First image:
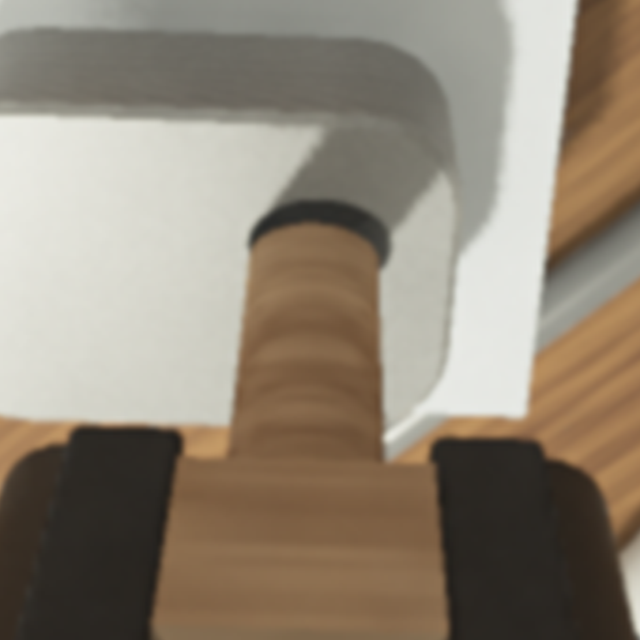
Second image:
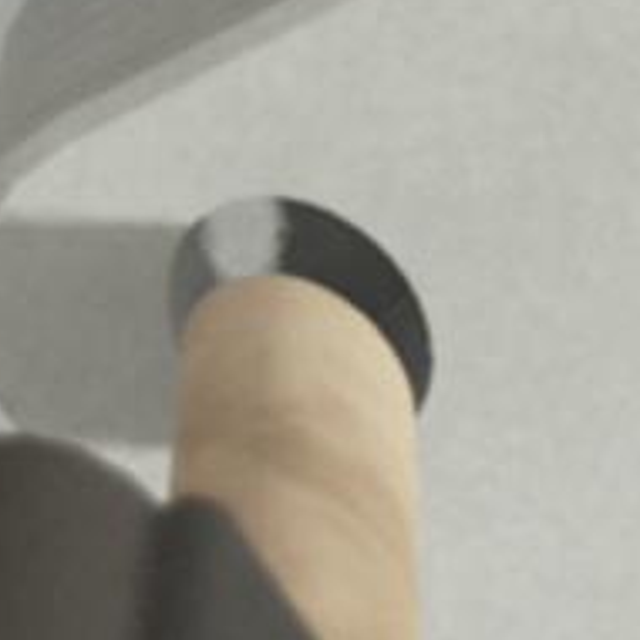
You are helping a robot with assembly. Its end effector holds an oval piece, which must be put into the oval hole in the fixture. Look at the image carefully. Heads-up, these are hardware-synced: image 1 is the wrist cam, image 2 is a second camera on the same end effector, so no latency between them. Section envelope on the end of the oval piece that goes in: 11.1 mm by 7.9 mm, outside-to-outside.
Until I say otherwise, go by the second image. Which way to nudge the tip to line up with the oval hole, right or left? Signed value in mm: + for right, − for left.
0
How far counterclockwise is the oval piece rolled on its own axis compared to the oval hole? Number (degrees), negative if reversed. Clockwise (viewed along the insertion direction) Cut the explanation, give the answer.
0
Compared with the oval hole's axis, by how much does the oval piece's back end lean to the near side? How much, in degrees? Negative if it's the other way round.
0
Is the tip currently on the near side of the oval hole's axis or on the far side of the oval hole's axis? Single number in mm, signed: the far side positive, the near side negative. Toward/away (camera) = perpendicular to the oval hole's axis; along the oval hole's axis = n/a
1
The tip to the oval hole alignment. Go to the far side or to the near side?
near side
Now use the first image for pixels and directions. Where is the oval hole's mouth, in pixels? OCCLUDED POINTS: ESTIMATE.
(320, 245)
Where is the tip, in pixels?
(313, 259)
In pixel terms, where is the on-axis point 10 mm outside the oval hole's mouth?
(318, 313)
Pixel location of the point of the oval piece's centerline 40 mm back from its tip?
(300, 629)
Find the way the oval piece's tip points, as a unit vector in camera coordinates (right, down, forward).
[0.00, -0.45, 0.89]
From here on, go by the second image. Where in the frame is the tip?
(298, 381)
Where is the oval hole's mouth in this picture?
(300, 329)
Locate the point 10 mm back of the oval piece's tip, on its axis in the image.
(293, 537)
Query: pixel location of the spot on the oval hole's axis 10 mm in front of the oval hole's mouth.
(295, 478)
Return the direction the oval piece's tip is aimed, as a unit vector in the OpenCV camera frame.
[0.00, -0.45, 0.89]
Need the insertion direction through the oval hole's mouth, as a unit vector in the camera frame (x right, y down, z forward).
[0.00, -0.45, 0.89]
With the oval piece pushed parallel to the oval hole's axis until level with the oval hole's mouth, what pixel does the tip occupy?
(300, 342)
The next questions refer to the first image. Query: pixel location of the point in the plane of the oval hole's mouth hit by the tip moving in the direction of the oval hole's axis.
(314, 242)
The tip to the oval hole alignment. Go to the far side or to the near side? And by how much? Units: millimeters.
0 mm
